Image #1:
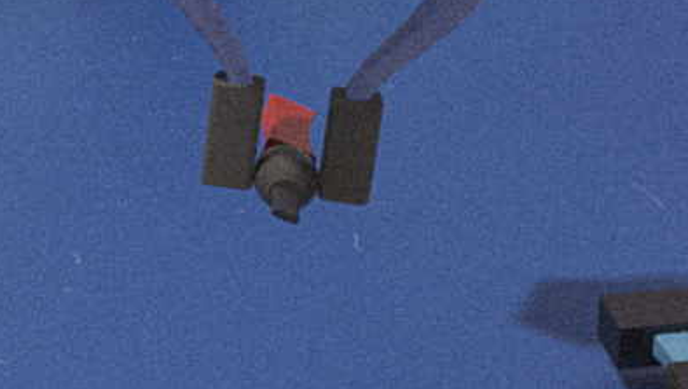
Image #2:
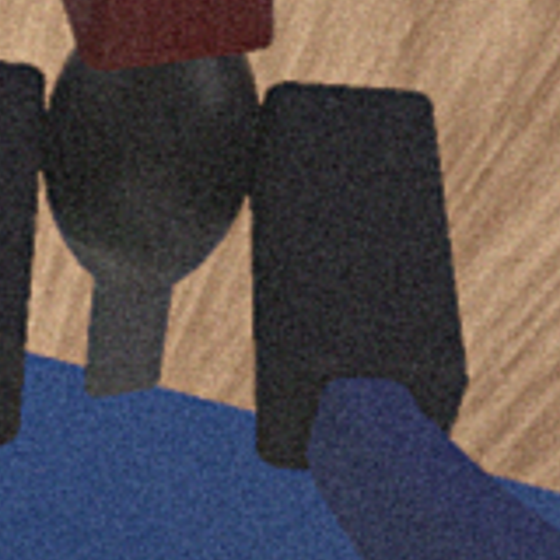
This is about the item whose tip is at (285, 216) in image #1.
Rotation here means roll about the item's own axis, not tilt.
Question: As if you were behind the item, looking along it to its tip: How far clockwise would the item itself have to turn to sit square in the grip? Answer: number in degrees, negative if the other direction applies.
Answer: 16

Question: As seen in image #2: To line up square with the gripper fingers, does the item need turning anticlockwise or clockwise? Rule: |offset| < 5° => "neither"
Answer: clockwise

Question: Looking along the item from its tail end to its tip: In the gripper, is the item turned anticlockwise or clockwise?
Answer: anticlockwise
